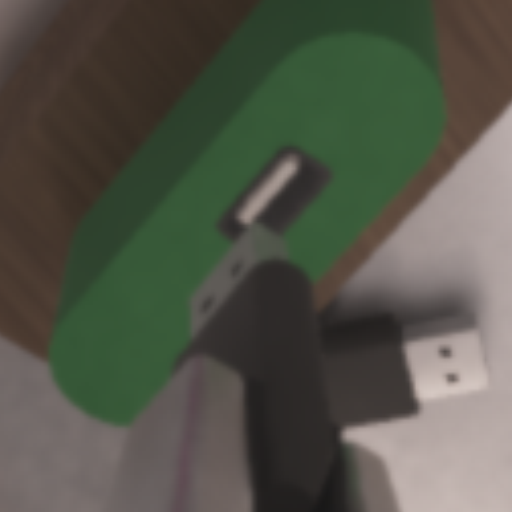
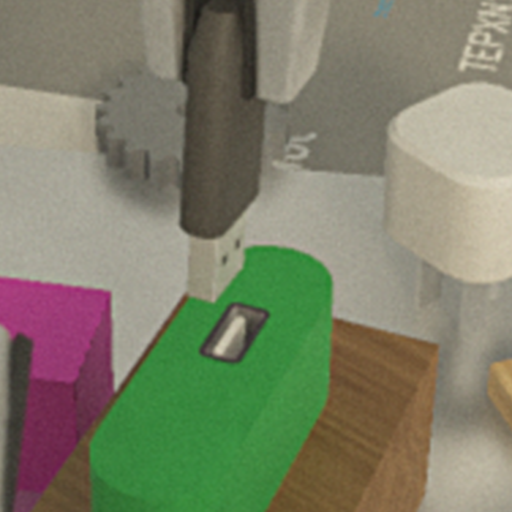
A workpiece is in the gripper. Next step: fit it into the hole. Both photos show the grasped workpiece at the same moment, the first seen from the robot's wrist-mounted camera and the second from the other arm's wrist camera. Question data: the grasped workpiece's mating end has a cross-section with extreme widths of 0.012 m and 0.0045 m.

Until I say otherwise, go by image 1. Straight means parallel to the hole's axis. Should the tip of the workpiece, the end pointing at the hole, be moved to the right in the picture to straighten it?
Yes

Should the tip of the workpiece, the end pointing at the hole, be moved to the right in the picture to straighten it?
Yes

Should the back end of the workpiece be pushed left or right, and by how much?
Left, 4°

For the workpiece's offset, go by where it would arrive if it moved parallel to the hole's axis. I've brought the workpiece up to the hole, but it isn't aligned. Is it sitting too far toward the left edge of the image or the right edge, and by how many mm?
The left edge, 4 mm

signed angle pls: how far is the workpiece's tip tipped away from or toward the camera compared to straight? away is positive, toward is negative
+5°

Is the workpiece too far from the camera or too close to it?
Too far from the camera, by 2 mm.

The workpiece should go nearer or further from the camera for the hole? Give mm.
Nearer, 2 mm.

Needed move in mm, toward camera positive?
2 mm
